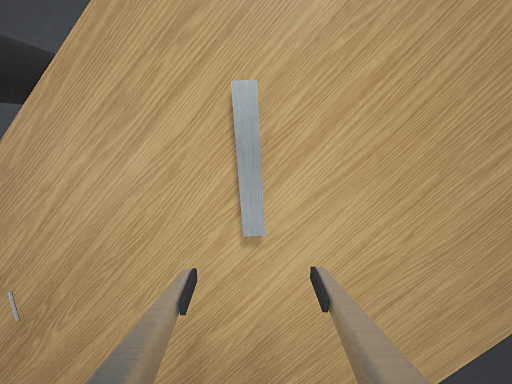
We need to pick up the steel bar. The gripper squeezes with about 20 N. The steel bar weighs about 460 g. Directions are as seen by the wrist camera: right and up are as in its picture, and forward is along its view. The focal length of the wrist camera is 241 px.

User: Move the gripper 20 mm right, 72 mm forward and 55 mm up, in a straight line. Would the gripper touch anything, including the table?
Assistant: No
